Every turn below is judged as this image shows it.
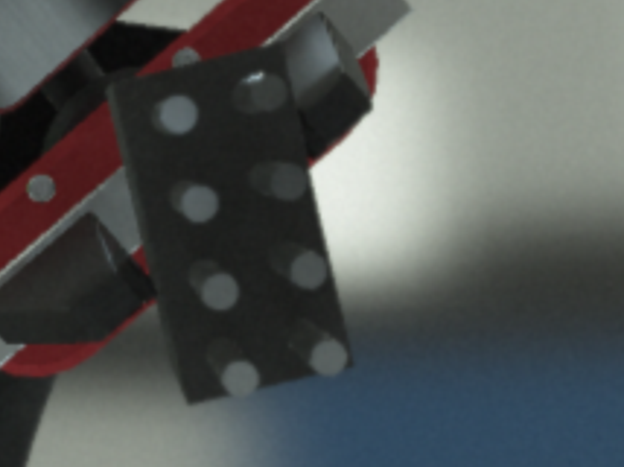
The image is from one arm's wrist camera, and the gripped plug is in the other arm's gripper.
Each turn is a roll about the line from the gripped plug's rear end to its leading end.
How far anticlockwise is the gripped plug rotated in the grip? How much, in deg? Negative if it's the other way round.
-27
